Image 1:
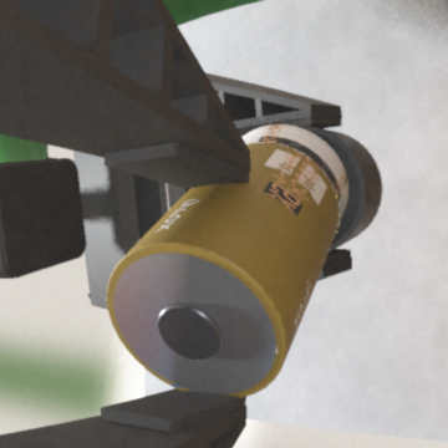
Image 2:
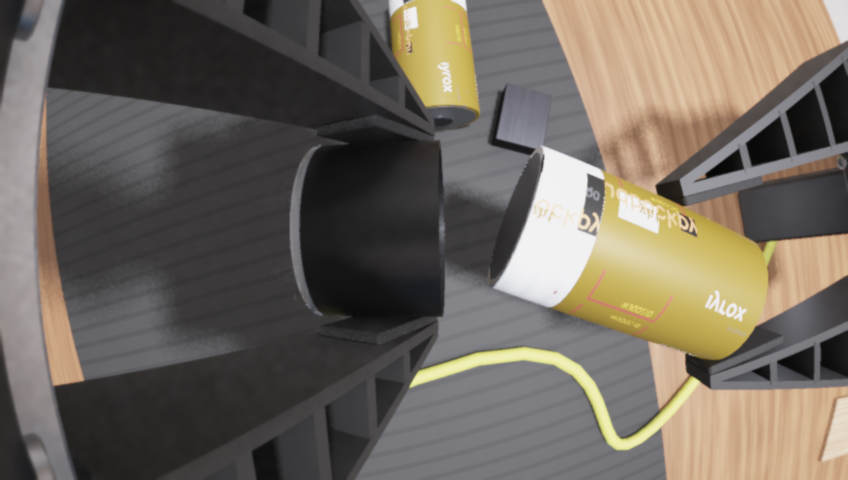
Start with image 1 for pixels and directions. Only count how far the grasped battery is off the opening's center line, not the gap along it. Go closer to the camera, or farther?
Farther.
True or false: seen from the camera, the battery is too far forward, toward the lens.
True
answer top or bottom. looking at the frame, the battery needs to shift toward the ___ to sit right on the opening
bottom
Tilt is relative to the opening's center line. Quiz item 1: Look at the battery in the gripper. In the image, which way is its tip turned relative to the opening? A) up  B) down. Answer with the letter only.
A
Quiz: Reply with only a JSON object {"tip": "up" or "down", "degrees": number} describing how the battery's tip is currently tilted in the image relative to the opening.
{"tip": "up", "degrees": 21.0}
